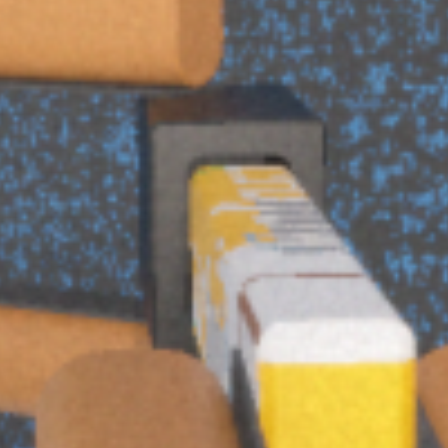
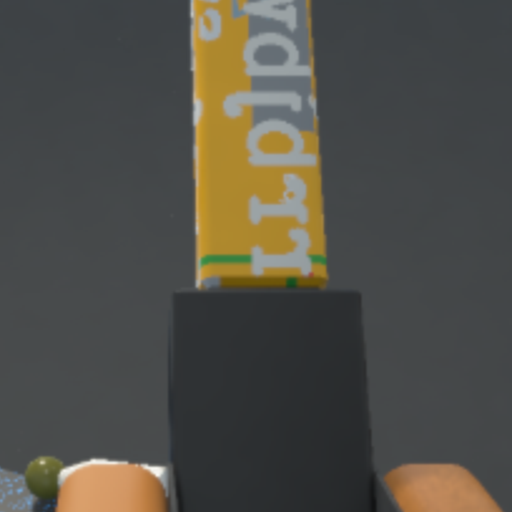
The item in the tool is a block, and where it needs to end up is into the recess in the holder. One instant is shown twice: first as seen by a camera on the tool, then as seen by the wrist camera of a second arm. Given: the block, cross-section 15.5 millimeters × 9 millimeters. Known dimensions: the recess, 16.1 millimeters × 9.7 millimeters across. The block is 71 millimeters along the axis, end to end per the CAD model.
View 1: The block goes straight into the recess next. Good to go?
Yes. It's lined up and straight, so push it straight in.
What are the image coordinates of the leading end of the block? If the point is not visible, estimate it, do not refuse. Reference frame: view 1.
[241, 250]
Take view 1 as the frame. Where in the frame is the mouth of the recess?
[239, 243]
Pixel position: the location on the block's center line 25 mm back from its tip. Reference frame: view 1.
[266, 303]
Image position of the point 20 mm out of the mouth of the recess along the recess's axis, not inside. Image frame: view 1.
[258, 283]
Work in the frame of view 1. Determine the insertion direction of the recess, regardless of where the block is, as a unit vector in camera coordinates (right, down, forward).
[0.02, -0.12, 0.99]
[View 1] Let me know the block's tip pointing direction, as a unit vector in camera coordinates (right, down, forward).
[0.02, -0.12, 0.99]
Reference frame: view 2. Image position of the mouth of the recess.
[260, 316]
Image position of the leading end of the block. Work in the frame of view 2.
[261, 299]
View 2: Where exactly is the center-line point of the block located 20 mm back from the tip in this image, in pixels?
[255, 158]
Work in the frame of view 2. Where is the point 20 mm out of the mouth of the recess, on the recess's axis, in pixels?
[254, 174]
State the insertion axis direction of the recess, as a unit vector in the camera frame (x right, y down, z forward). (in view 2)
[0.00, 0.93, -0.36]
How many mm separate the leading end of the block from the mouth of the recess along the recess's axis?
2 mm
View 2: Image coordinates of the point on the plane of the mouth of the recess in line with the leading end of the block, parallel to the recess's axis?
[262, 316]
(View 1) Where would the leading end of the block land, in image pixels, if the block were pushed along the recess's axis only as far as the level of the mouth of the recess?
[239, 246]
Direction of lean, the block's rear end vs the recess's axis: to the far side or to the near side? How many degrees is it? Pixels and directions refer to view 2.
0°
